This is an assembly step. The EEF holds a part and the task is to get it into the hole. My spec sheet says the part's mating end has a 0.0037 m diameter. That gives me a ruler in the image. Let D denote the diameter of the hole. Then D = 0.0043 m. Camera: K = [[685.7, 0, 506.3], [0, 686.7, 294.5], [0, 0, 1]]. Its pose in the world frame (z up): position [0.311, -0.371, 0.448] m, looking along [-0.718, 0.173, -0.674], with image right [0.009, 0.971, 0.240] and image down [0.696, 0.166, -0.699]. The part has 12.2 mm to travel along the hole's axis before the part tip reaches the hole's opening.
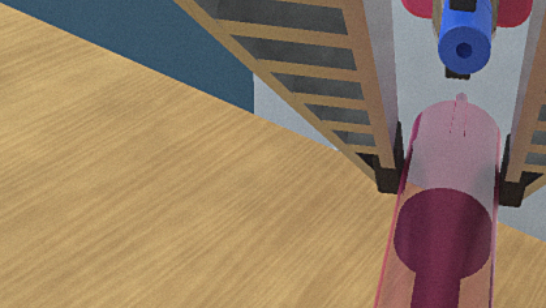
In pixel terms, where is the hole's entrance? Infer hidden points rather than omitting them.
(464, 50)

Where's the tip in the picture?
(461, 98)

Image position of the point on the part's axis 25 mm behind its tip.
(454, 155)

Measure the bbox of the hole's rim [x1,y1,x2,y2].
[455, 42, 472, 58]

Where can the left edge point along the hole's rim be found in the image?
(455, 49)

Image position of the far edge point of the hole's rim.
(463, 58)

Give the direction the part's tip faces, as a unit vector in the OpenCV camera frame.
[0.02, -0.72, 0.70]

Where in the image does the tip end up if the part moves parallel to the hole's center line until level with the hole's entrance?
(463, 73)

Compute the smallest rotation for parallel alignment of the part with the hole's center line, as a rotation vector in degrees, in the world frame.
[0, 0, 1]

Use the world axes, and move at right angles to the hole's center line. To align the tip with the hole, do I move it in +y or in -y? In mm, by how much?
1 mm -y

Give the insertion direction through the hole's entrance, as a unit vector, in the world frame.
[-1.00, 0.00, 0.04]

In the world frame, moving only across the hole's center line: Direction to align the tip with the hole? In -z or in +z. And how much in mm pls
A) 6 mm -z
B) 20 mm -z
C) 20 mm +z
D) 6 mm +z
D

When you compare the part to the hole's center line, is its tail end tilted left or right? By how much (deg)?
1.3° left

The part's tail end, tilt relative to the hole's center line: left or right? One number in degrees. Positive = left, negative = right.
1.3

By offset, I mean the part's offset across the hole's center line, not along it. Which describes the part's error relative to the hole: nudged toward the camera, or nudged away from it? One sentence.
It's nudged away from the camera.

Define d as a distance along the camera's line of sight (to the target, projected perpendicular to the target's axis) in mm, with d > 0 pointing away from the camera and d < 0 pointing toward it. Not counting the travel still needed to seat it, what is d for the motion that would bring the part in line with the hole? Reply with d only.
-6

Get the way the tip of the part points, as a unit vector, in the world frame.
[-1.00, 0.02, 0.04]
